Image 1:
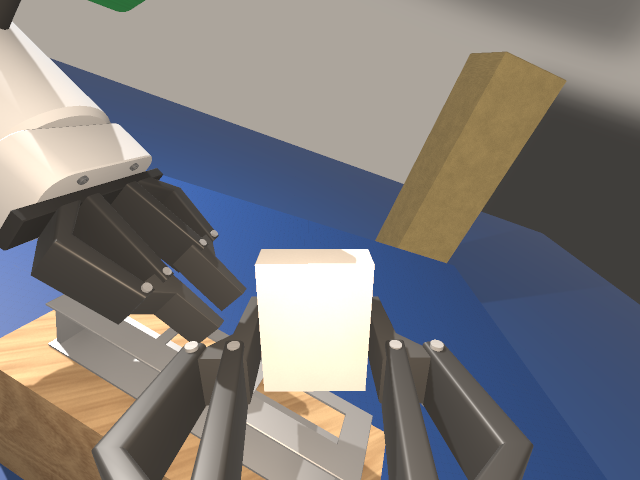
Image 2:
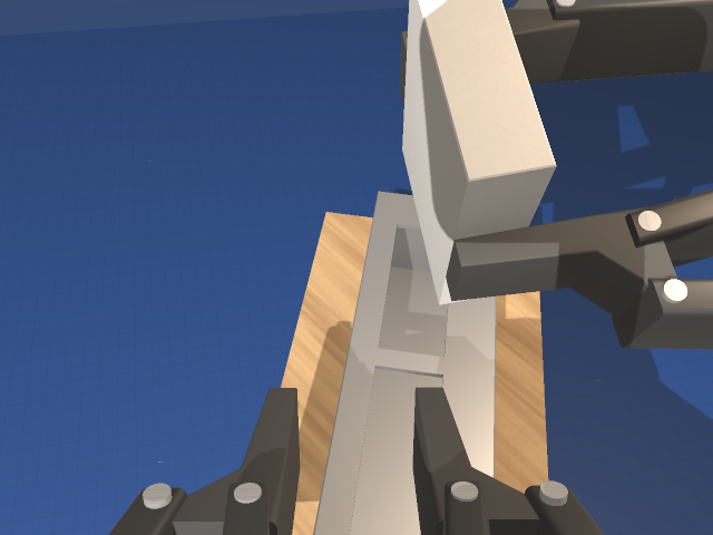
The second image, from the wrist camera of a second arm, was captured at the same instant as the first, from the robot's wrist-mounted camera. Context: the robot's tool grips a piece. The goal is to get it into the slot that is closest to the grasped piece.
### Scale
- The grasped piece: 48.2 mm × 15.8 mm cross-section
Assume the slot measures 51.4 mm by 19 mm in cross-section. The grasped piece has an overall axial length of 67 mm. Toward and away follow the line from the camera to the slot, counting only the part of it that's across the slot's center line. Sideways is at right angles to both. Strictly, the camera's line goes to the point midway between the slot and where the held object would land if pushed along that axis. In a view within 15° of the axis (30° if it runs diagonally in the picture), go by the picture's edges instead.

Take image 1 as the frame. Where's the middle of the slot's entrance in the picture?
(300, 404)
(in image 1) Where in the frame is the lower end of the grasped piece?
(314, 379)
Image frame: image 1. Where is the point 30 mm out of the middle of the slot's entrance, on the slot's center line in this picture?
(318, 370)
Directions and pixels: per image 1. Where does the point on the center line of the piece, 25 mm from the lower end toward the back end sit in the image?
(314, 337)
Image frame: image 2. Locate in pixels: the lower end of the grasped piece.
(447, 219)
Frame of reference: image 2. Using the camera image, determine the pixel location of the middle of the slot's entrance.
(418, 284)
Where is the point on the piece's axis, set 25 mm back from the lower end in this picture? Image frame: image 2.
(456, 174)
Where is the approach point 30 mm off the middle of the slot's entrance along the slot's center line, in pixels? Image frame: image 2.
(429, 213)
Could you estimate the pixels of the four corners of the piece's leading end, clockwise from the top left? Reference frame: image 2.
(402, 150), (455, 140), (497, 294), (438, 305)
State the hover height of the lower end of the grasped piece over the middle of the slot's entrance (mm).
28.8
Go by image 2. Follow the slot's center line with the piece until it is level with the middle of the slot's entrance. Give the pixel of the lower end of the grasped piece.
(435, 287)
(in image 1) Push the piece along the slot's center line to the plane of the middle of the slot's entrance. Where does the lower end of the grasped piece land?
(297, 412)
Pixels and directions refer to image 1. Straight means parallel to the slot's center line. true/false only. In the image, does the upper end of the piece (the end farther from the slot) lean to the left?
true
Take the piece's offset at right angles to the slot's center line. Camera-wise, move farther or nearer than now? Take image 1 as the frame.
Farther
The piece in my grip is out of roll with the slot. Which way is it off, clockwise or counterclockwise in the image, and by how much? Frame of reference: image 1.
Counterclockwise, by 18°.
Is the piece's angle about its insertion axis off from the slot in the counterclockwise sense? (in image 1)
Yes.
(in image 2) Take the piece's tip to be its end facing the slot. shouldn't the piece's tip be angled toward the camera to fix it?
yes
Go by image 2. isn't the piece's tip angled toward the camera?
no
